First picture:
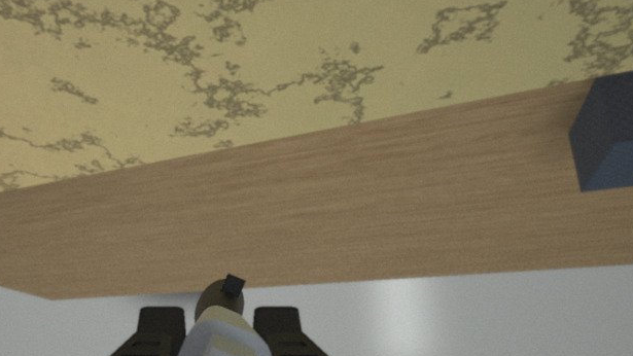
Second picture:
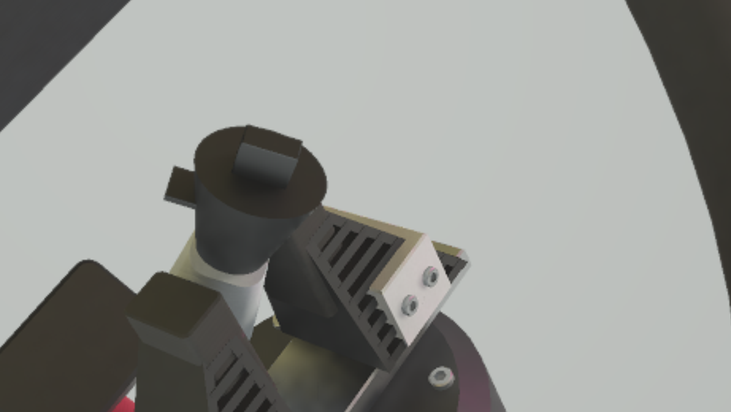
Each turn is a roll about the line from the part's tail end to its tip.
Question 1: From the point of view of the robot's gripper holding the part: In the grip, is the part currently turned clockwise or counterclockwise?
clockwise
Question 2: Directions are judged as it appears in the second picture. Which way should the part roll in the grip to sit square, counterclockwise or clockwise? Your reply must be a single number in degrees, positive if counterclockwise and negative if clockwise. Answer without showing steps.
-23
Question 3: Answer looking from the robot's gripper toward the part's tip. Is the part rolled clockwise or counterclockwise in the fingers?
clockwise
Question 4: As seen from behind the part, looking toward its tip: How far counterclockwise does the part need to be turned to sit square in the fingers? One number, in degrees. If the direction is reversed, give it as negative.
23
